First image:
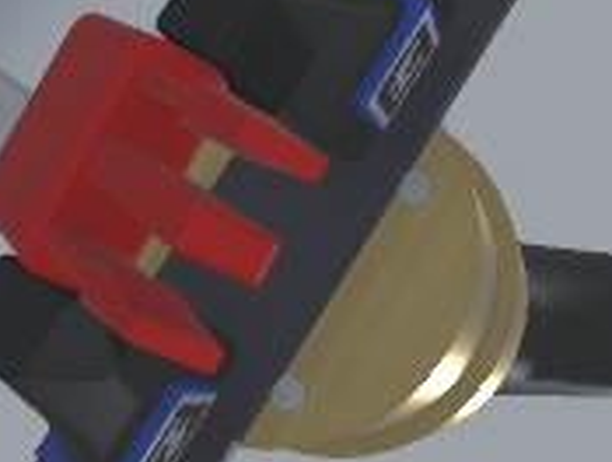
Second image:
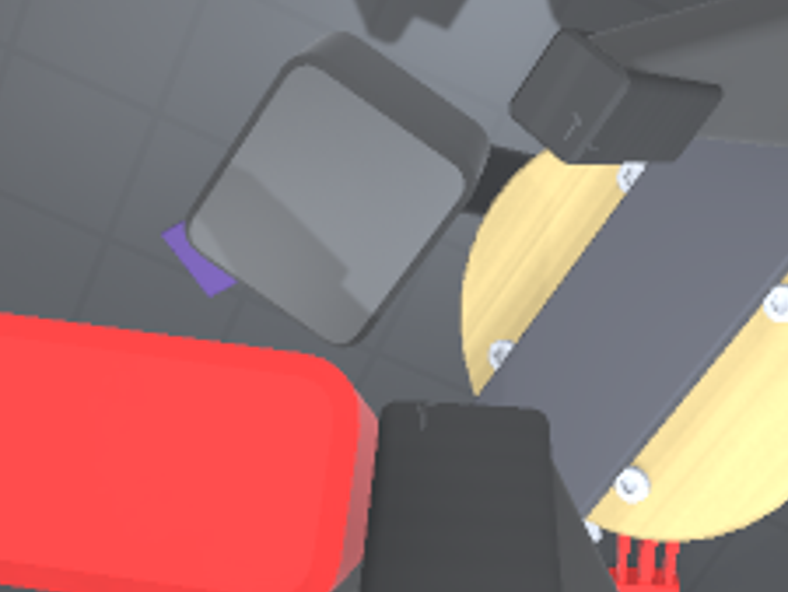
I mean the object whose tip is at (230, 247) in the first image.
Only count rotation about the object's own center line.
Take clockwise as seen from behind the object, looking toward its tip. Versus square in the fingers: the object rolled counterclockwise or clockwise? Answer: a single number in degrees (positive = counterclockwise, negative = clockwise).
-4.3
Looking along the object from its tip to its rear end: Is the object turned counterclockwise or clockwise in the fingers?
counterclockwise
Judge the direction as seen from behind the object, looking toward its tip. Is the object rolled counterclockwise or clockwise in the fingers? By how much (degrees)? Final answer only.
4.3 degrees clockwise
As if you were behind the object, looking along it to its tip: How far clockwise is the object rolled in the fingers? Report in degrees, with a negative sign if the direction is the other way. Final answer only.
4.3
